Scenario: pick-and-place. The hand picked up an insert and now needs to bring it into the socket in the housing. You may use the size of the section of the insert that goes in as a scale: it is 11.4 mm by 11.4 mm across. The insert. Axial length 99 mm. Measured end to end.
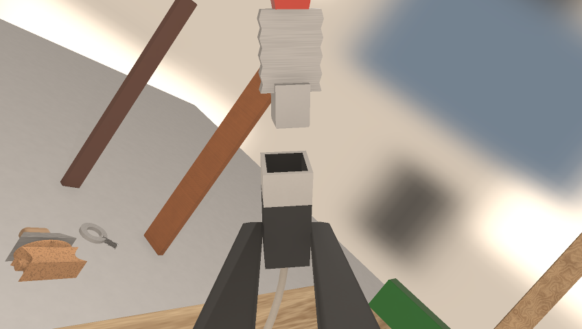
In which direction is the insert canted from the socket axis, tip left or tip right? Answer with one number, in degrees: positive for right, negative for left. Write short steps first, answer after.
Tip at (289, 123)
30 mm back along its center line: (290, 32)
If it were straight, that would be at (290, 33)
The difference has a component of 0.6 px left
At about 3.19 px/mm, that's 0.6 / 3.19 = 0.2 mm
Its rear end leans asin(0.2 / 30) = 0° that way
So: 0

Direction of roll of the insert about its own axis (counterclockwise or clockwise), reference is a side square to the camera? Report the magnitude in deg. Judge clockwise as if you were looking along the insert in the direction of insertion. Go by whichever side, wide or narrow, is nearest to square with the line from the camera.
Counterclockwise, 10°

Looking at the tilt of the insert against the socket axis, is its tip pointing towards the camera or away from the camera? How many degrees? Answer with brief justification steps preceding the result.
Tip at (289, 123)
30 mm back along its center line: (290, 32)
If it were straight, that would be at (290, 33)
The difference has a component of 1.9 px away from the camera
At about 0.62 px/mm, that's 1.9 / 0.62 = 3.1 mm
Its rear end leans asin(3.1 / 30) = 6° that way, so its tip points towards the camera
So: Towards, 6°

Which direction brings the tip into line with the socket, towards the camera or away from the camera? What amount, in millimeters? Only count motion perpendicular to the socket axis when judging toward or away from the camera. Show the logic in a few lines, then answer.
Tip at (289, 123), socket at (285, 162)
Gap along the axis ≈ 11.1 mm
Pushed straight in, it lands at (289, 152)
Its miss has a component of 10.2 px away from the camera
Scale that way ≈ 1.31 px/mm
Offset = 10.2 / 1.31 = 7.8 mm
So: Towards, 7.8 mm

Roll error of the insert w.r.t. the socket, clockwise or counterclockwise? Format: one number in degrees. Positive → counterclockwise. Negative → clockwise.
+3

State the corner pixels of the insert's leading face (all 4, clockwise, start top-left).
(272, 119), (302, 118), (308, 127), (276, 128)

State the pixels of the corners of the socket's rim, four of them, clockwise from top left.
(265, 154), (301, 152), (307, 170), (267, 172)

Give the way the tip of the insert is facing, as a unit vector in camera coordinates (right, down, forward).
[0.00, 0.93, 0.37]
